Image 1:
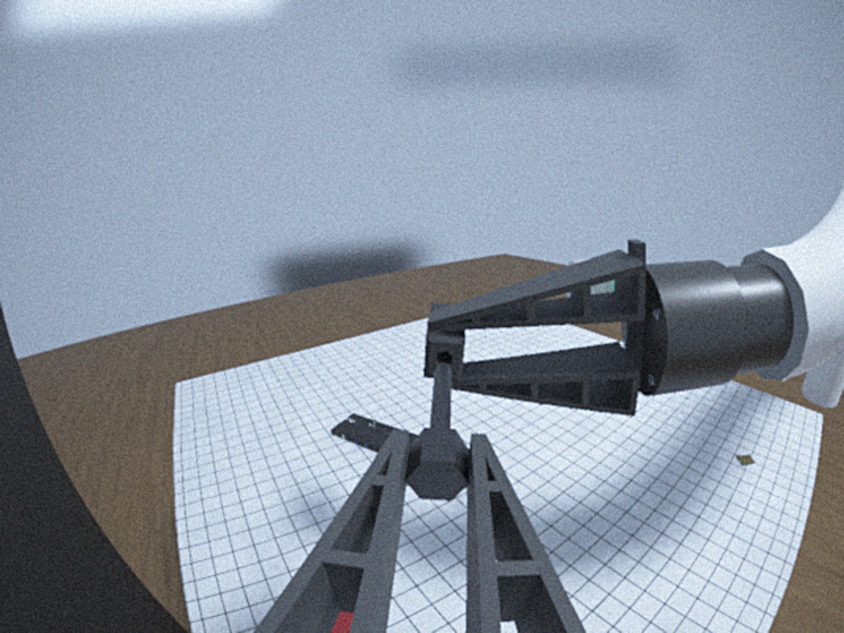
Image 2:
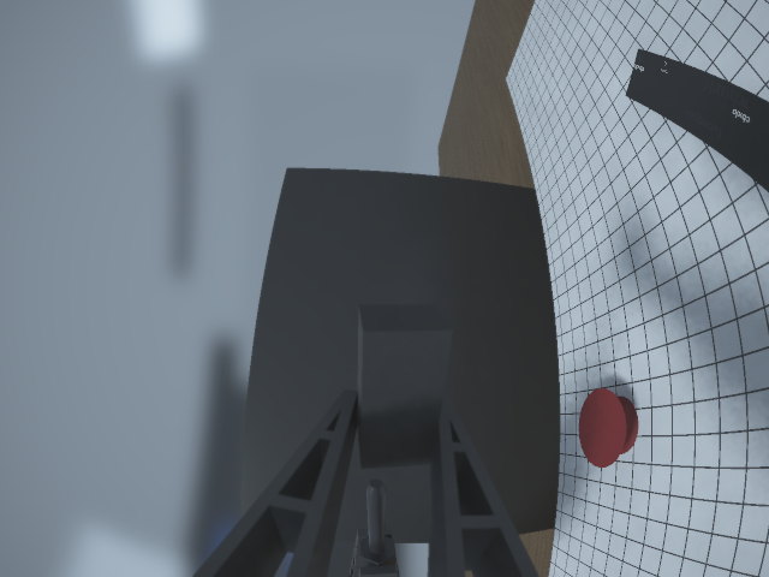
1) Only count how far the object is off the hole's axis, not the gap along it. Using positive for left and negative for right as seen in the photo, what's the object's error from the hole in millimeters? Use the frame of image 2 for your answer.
+5 mm
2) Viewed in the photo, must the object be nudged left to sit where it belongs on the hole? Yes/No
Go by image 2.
No
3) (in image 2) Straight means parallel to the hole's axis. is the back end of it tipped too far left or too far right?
right
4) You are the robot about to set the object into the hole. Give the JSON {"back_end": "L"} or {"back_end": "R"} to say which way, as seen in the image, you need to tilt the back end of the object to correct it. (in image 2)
{"back_end": "L"}
